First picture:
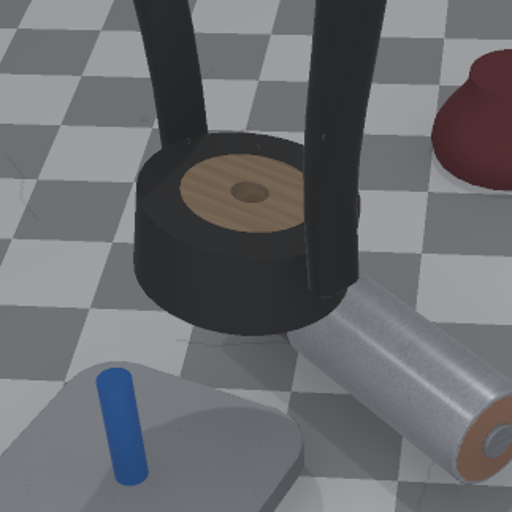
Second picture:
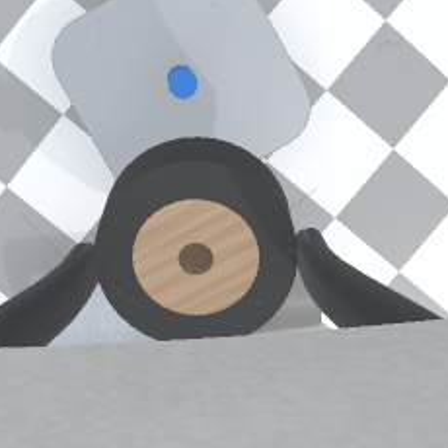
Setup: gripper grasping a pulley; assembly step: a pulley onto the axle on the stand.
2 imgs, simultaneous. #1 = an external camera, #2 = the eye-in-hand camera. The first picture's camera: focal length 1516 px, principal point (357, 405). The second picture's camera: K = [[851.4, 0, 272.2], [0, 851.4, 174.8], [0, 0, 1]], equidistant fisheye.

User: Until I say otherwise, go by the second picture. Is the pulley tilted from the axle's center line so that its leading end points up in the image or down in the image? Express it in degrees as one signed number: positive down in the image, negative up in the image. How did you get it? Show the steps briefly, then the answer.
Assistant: Leading end at (197, 225)
10 mm back along its center line: (196, 244)
If it were straight, that would be at (199, 237)
The difference has a component of 7.4 px down in the image
At about 4.9 px/mm, that's 7.4 / 4.9 = 1.5 mm
Its tail end leans asin(1.5 / 10) = 9° that way, so its leading end points up in the image
Final answer: -9
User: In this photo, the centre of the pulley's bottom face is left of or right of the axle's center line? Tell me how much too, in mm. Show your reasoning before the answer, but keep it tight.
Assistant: Leading end at (197, 225), axle at (183, 84)
Gap along the axis ≈ 9.1 mm
Pushed straight on, it lands at (195, 216)
Its miss has a component of 10.5 px right
Scale that way ≈ 4.61 px/mm
Offset = 10.5 / 4.61 = 2.3 mm
Final answer: Right, 2.3 mm
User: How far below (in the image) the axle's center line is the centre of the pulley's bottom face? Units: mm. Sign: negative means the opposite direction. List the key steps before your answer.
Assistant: Leading end at (197, 225), axle at (183, 84)
Gap along the axis ≈ 9.1 mm
Pushed straight on, it lands at (195, 216)
Its miss has a component of 132.8 px down in the image
Scale that way ≈ 4.57 px/mm
Offset = 132.8 / 4.57 = 29.1 mm
Final answer: 29.1
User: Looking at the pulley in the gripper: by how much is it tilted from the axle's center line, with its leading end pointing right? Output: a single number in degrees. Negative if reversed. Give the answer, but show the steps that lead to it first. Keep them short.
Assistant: Leading end at (197, 225)
10 mm back along its center line: (196, 244)
If it were straight, that would be at (199, 237)
The difference has a component of 3.0 px left
At about 5.04 px/mm, that's 3.0 / 5.04 = 0.6 mm
Its tail end leans asin(0.6 / 10) = 3° that way, so its leading end points right
Final answer: 3
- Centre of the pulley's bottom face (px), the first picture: (241, 270)
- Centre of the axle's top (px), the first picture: (113, 379)
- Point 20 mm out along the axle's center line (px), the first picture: (97, 291)
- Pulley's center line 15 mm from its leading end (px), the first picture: (248, 201)
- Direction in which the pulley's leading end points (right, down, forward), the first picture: [-0.13, 0.75, 0.65]
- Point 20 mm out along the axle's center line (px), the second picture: (185, 90)
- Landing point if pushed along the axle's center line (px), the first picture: (245, 309)
